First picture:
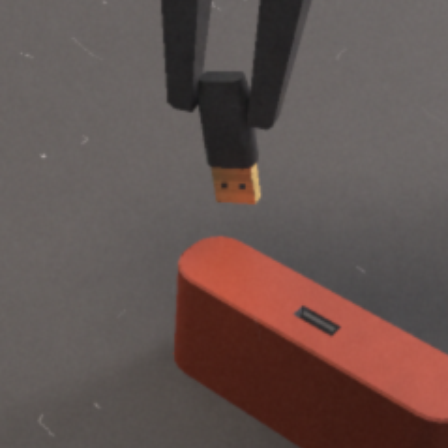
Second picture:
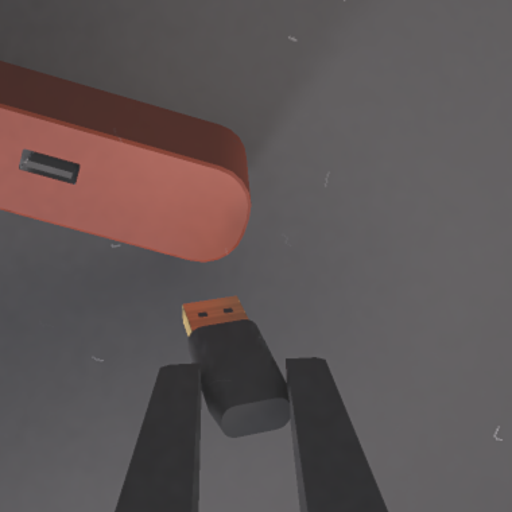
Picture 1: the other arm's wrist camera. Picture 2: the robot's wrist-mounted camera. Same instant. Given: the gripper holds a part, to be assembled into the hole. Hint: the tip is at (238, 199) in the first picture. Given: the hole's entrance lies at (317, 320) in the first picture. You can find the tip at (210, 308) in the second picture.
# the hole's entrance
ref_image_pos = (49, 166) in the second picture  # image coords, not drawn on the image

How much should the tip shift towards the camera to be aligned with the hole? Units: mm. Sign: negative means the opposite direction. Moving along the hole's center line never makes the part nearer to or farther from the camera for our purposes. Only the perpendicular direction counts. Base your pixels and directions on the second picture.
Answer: 18
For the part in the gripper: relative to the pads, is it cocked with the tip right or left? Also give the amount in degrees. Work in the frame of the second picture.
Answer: left, 13 degrees
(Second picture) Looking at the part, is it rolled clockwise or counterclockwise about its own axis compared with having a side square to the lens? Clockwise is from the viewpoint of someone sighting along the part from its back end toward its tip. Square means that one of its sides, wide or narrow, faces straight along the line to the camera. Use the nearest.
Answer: clockwise
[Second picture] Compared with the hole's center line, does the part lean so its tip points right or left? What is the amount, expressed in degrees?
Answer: left, 13 degrees
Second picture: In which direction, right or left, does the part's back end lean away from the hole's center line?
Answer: right
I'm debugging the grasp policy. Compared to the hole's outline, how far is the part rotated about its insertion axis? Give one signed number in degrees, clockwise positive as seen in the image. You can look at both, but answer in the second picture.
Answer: -19°
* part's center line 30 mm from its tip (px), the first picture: (225, 102)
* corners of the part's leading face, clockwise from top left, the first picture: (220, 194), (260, 196), (256, 204), (215, 202)
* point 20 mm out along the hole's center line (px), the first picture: (327, 263)
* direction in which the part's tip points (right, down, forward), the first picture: [0.17, 0.80, 0.58]
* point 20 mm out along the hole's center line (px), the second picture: (26, 198)
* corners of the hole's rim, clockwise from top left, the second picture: (23, 148), (81, 164), (75, 185), (18, 169)
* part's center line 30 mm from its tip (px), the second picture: (245, 391)
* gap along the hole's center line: 8 mm
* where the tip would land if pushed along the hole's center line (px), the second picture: (210, 291)
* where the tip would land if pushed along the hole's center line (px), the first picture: (236, 221)
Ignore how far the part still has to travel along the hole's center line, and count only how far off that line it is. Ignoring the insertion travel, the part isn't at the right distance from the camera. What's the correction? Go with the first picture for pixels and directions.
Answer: Bring it closer to the camera.
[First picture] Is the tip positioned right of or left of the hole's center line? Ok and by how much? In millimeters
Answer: left, 26 mm
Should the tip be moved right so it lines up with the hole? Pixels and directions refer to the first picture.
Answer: yes
